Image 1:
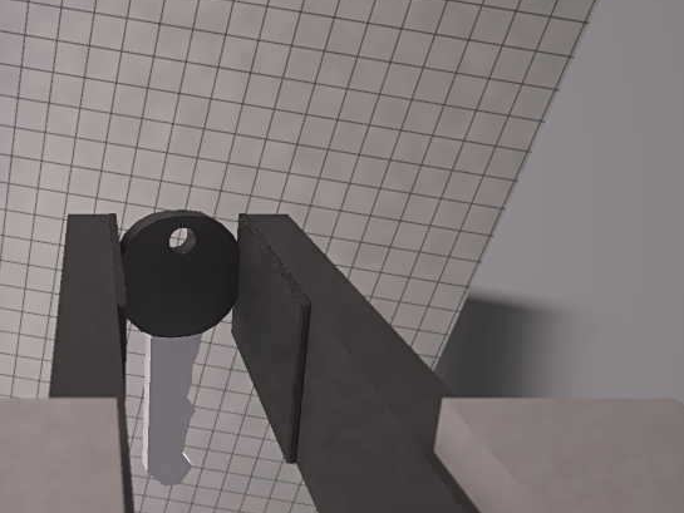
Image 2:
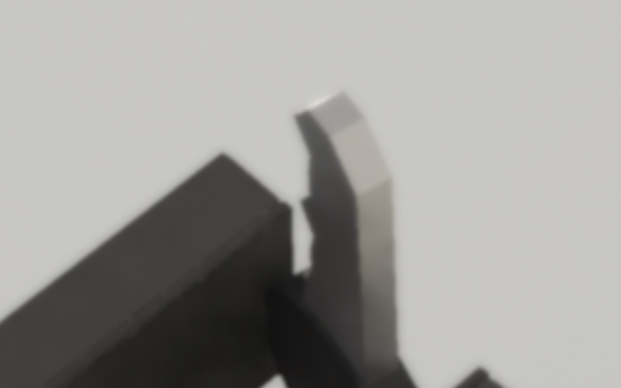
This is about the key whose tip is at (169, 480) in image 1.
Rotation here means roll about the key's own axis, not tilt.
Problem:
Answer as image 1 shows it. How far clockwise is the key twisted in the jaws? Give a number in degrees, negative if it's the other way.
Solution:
-12
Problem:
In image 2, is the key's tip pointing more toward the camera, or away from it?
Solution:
toward
